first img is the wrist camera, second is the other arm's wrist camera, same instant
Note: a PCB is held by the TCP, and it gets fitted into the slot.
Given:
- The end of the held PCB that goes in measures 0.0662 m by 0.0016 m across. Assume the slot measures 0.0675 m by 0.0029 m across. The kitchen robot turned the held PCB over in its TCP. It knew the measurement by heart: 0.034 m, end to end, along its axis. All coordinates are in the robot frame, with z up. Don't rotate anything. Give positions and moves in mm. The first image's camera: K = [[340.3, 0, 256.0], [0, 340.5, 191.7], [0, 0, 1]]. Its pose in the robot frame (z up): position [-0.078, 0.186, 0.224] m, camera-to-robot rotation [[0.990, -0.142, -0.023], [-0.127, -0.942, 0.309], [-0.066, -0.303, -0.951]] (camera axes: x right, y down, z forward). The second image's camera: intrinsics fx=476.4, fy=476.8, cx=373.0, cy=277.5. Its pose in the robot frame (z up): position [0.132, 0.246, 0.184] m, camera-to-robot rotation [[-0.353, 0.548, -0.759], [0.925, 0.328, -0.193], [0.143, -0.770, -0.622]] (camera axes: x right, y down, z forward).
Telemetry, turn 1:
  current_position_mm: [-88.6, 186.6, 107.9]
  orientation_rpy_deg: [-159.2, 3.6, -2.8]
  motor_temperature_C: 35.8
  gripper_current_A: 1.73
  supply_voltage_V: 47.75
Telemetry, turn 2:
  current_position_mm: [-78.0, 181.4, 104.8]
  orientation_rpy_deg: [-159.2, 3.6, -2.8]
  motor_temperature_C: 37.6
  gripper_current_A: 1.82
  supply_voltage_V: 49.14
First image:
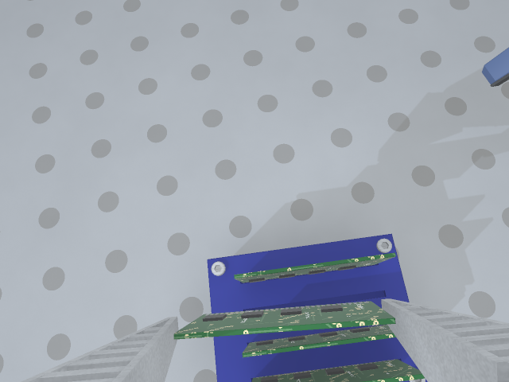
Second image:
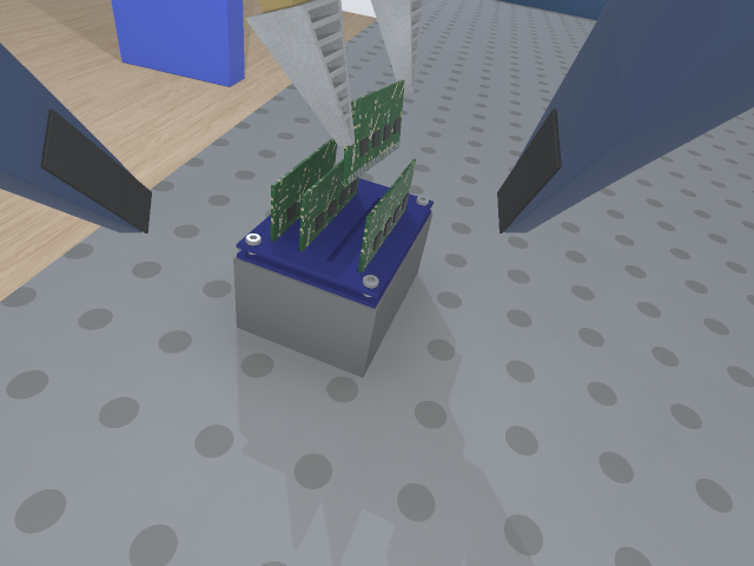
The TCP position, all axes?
[-78.0, 181.4, 104.8]
